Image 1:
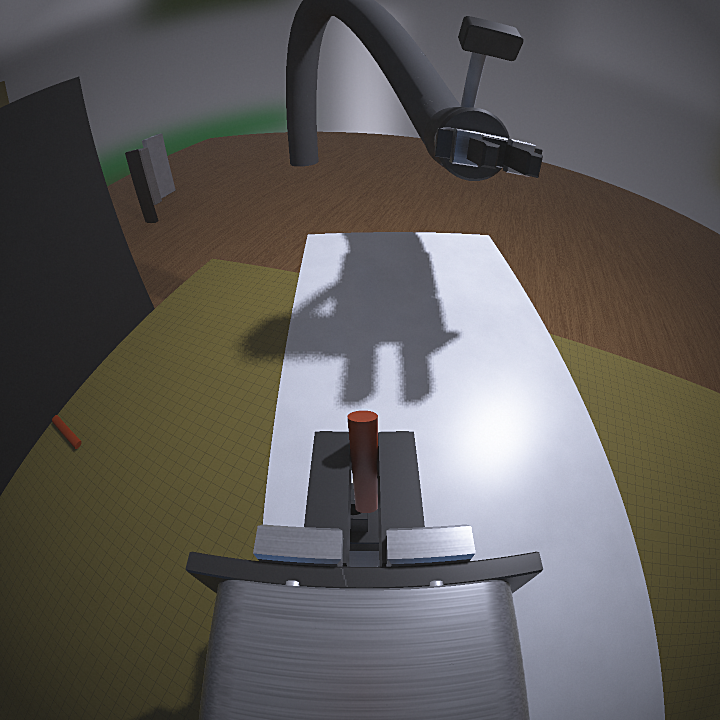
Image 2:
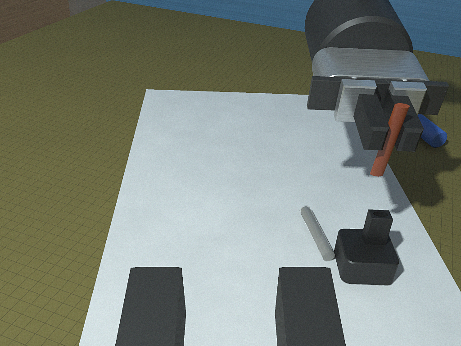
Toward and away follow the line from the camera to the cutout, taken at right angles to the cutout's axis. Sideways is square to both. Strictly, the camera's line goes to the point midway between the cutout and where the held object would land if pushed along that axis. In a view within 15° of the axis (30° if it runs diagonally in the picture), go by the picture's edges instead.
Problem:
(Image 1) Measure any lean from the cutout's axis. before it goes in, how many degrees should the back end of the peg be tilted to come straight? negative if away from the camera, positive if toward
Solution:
+9.7°
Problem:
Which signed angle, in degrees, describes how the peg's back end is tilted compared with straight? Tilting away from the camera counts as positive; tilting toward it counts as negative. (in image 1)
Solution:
+9.7°
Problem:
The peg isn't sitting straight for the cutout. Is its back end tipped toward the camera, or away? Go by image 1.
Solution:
Away
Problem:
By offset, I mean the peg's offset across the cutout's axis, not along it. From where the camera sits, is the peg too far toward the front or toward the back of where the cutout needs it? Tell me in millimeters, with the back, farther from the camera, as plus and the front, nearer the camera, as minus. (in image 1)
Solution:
-8.8 mm
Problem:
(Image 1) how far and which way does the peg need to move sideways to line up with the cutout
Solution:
5.9 mm left
